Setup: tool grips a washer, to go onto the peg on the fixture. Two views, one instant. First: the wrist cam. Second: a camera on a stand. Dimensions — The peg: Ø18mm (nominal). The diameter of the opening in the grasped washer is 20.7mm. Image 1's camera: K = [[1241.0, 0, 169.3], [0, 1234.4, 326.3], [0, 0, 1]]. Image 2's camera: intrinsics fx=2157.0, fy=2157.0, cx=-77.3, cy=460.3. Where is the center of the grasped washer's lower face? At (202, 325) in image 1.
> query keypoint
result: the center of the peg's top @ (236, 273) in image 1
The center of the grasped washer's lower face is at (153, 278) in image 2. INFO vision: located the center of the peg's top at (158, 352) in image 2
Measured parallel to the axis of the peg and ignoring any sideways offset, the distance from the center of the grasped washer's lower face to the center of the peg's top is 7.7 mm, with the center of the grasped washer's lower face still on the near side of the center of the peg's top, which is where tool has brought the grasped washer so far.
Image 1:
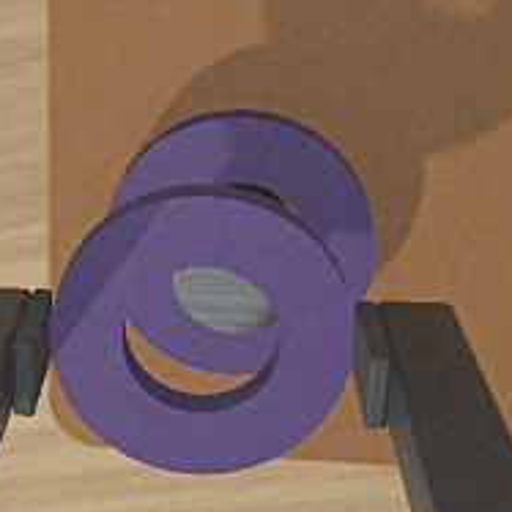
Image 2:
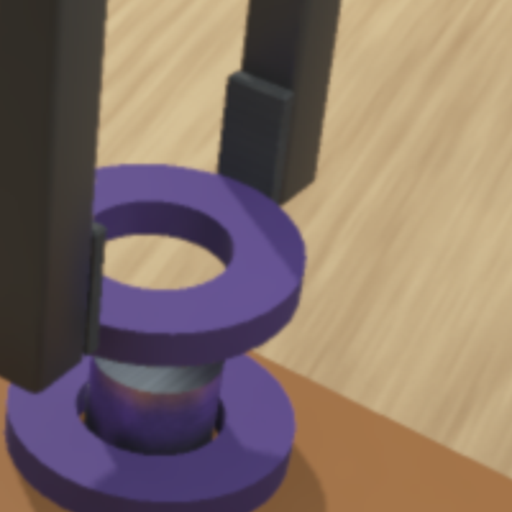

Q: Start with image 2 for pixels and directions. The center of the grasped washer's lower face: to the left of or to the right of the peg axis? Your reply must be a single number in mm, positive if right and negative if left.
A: -2.0
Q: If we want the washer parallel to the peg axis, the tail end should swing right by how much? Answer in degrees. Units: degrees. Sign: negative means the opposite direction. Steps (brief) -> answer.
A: Leading end at (153, 278)
10 mm back along its center line: (158, 216)
If it were straight, that would be at (161, 216)
The difference has a component of 2.0 px left
At about 7.63 px/mm, that's 2.0 / 7.63 = 0.3 mm
Its tail end leans asin(0.3 / 10) = 2° that way, so its leading end points right
Answer: +2
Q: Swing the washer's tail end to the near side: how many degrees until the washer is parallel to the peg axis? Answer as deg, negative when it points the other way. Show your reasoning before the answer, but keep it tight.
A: If it were straight, the washer would be seen about 56° from end-on
It's seen about 55° from end-on
Its tail end leans 56 - 55 = 1° to the near side, so its leading end points to the far side
Answer: -1
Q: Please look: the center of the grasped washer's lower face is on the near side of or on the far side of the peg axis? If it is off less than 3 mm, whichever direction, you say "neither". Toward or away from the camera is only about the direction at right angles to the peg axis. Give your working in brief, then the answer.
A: Image 2: leading end at (153, 278), peg at (158, 352)
Image 1: leading end at (202, 325), peg at (236, 273)
Let g be the gap along the axis, d the offset away from image 2's camera, and s the offset to the right in image 2
s ≈ -2.0 mm
In image 2 it looks 9.8 mm out along the axis: 0.81 g + 0.58 d = 9.8
In image 1 it looks -4.2 mm across the axis (right is positive): -0.85 d - 0.52 s = -4.2
Solving: g = 7.7 mm, d = 6.2 mm
Answer: Far side
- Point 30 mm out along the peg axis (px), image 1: (231, 361)
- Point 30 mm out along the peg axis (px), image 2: (183, 160)
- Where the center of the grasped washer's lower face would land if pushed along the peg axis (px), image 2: (147, 325)
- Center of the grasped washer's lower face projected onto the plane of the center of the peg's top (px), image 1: (204, 304)
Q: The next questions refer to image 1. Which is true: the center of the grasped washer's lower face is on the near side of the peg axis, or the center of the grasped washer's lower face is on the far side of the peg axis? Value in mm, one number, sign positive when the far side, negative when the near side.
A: +5.0
